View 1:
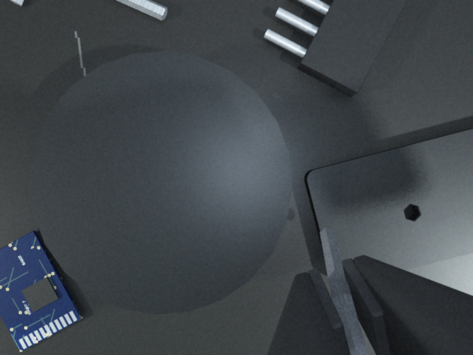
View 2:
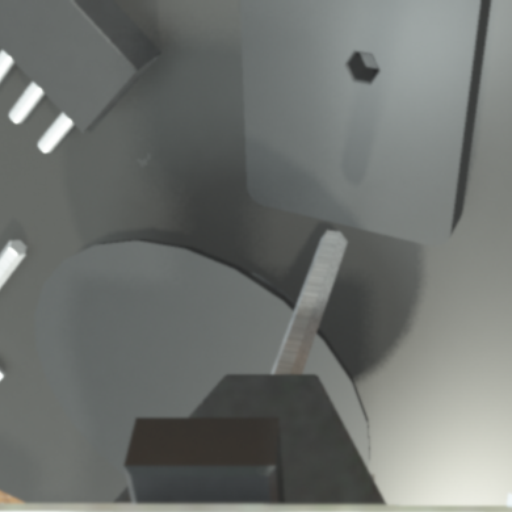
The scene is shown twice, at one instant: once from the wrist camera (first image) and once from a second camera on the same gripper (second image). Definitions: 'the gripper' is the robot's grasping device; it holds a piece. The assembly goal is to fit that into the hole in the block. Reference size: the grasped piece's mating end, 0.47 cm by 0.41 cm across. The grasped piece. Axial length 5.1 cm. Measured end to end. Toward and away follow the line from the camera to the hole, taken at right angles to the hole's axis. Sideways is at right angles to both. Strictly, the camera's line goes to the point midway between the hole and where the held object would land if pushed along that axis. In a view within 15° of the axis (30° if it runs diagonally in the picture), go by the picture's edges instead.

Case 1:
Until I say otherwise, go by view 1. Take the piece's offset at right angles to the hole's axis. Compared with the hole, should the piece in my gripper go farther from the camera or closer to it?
It should go farther from the camera.
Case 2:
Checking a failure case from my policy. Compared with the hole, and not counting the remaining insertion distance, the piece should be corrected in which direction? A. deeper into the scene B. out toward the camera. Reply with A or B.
A
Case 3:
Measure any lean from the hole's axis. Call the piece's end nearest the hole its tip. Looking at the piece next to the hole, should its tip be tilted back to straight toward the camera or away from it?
Its tip should be tilted back toward the camera.
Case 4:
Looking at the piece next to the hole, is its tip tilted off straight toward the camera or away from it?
Its tip is tilted off away from the camera.
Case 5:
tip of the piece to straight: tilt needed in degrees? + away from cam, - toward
-2°
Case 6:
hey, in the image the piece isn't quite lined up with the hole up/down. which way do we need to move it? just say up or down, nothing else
up
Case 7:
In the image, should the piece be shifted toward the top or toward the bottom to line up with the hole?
Toward the top
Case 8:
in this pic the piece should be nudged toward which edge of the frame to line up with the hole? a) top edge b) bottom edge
a
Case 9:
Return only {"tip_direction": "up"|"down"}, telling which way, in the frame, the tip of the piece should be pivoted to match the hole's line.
{"tip_direction": "down"}
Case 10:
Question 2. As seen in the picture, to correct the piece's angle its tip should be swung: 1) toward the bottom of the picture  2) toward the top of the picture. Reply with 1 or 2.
1
